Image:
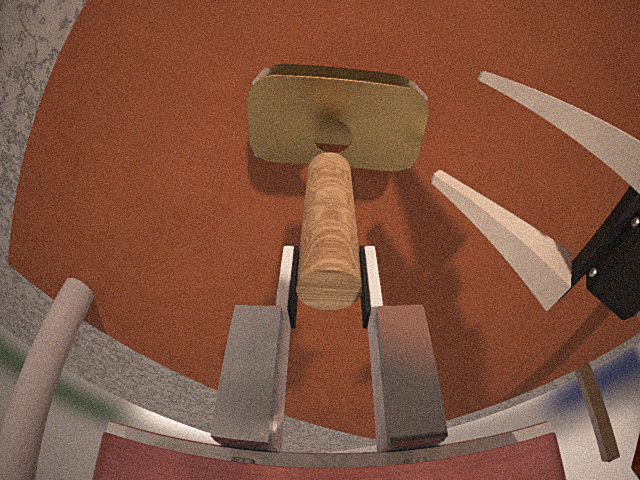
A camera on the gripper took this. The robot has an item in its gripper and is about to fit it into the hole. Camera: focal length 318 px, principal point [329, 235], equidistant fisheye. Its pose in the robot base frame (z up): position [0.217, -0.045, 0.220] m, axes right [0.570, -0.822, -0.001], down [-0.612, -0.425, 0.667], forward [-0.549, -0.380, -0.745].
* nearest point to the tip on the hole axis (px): [333, 168]
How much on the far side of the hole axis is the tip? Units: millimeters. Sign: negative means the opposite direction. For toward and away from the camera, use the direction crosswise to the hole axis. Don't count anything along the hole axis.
2
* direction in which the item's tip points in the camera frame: [0.00, -0.67, 0.74]
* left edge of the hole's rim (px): [313, 137]
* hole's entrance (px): [333, 137]
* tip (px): [329, 171]
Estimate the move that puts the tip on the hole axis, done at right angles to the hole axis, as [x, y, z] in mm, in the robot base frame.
[2.7, -0.9, 0.0]
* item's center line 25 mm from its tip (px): [329, 198]
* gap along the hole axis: 39 mm
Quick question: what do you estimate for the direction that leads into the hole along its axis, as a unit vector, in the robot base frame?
[0.00, 0.00, -1.00]
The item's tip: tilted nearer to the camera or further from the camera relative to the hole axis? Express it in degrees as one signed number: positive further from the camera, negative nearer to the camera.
-0.1
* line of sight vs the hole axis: 24.2 degrees
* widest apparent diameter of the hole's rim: 39 px
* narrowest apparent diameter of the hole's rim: 35 px
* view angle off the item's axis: 30.4 degrees
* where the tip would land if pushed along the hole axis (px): [329, 140]
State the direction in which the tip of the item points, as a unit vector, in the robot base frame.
[0.00, 0.00, -1.00]
